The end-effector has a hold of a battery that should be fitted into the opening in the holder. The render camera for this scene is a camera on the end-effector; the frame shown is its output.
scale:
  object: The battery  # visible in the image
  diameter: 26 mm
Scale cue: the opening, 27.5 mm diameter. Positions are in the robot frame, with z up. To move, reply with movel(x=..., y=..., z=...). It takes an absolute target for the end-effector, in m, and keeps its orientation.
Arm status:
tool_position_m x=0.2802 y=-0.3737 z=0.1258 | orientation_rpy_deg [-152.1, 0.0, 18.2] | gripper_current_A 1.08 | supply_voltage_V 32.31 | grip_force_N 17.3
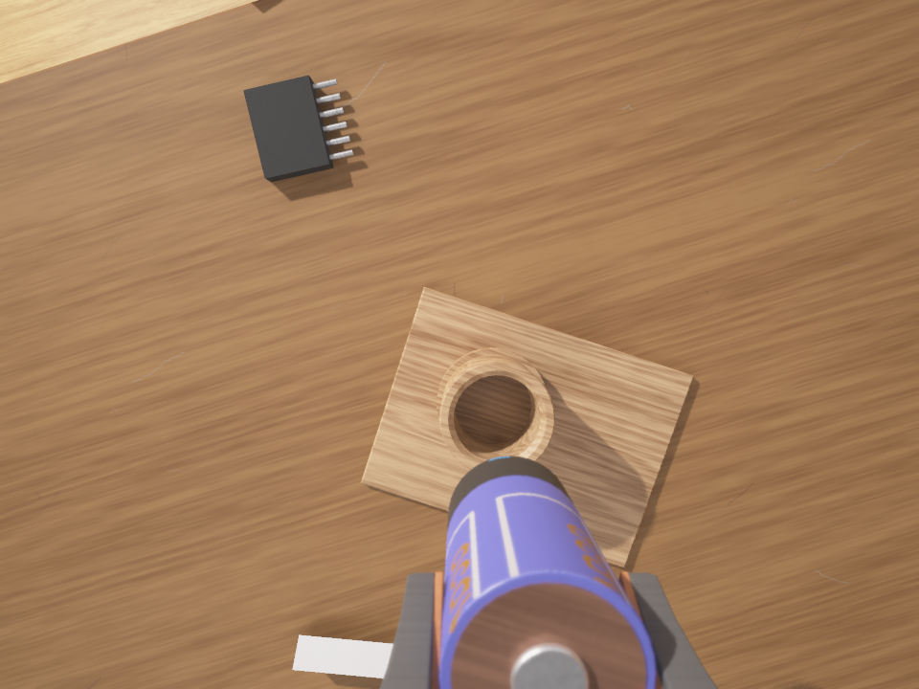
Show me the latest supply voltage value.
32.31 V
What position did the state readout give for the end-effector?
x=0.2802 y=-0.3737 z=0.1258
